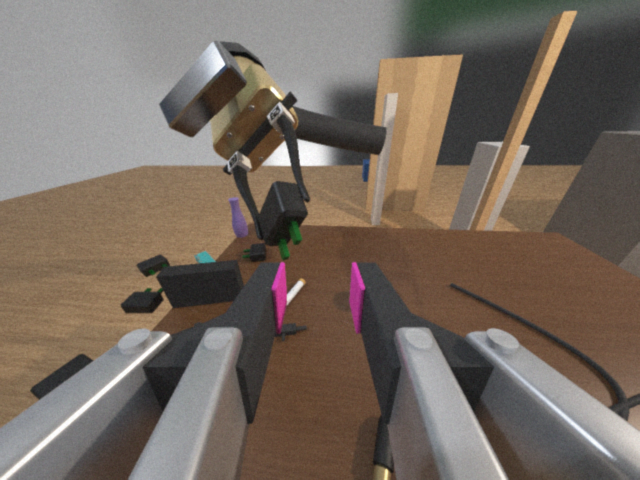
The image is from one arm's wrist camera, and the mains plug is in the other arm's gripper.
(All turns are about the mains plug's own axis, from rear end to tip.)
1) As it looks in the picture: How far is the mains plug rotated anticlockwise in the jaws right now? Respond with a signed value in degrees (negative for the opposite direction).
26
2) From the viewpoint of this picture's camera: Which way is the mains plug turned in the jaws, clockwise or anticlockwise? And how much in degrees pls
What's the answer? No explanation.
anticlockwise, 26°
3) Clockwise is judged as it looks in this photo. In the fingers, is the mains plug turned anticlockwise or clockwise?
anticlockwise
